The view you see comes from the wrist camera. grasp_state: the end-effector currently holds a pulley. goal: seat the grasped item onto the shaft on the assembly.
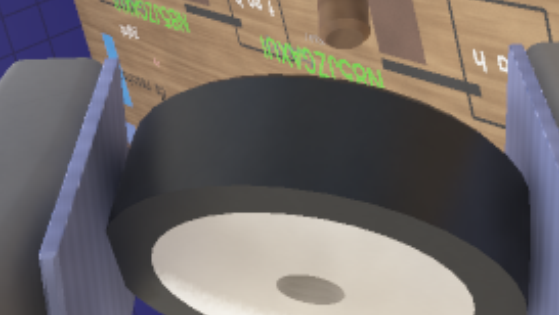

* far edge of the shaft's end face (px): (345, 49)
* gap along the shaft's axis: 15 mm
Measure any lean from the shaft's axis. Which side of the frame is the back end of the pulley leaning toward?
Left
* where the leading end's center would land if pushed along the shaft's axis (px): (323, 41)
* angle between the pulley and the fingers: 31°
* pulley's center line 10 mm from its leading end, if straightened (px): (333, 288)
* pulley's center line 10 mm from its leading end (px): (310, 286)
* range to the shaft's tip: 11.2 cm
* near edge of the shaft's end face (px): (344, 28)
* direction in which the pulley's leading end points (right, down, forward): [0.17, -0.77, 0.62]
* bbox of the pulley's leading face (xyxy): [134, 69, 532, 268]
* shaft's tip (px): (344, 38)
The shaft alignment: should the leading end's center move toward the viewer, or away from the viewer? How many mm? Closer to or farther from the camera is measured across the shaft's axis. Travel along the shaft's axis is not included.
0 mm
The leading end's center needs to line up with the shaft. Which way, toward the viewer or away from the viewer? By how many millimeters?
0 mm
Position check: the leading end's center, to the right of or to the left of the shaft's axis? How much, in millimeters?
left, 2 mm
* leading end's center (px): (328, 181)
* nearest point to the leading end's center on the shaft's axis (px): (352, 178)
